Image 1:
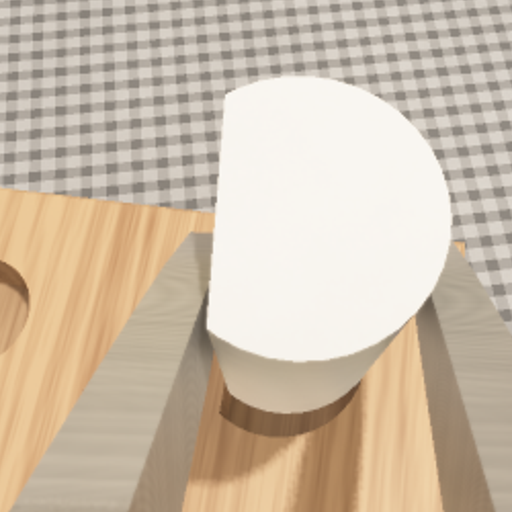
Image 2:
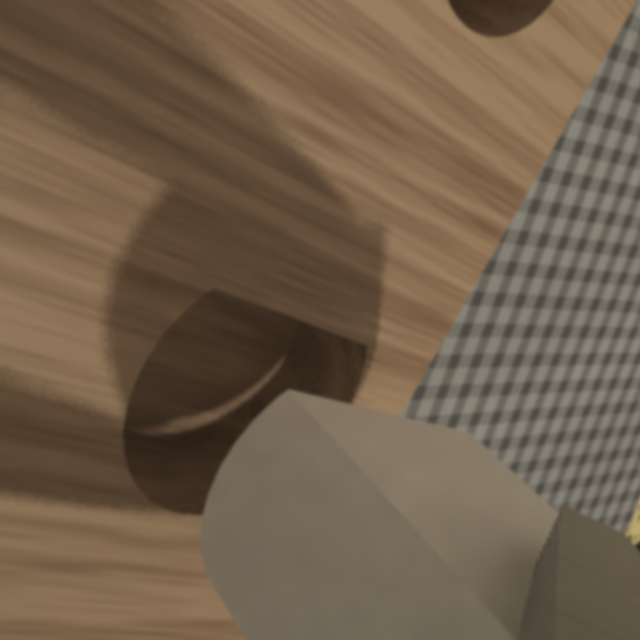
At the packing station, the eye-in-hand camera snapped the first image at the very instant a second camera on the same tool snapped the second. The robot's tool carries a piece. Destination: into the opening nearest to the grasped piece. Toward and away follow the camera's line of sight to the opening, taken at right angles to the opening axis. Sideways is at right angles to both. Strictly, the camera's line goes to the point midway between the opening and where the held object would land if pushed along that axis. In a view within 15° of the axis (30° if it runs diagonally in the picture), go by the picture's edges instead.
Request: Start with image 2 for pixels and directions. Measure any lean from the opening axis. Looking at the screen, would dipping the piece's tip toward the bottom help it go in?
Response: Yes
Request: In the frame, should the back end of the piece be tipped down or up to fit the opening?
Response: up
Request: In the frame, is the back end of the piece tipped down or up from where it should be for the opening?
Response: down
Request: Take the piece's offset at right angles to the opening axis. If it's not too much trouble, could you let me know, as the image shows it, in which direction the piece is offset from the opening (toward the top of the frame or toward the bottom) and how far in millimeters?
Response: Toward the bottom of the frame, 2 mm
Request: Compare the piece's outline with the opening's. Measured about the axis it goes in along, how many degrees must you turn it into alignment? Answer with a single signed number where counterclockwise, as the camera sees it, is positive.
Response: -5.3 degrees
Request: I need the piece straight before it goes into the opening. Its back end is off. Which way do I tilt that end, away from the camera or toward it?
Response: Away from the camera.
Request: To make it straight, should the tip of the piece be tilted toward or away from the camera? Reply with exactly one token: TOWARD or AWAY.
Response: TOWARD
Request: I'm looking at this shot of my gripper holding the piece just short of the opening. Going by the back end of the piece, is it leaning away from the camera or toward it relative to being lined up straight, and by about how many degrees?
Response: Toward the camera, 6.3°
